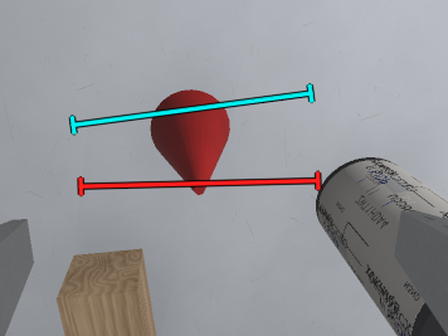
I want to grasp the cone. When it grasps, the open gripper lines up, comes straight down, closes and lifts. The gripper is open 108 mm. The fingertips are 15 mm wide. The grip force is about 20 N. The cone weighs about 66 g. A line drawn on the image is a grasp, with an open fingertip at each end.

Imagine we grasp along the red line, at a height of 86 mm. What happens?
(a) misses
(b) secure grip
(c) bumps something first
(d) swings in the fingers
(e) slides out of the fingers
b
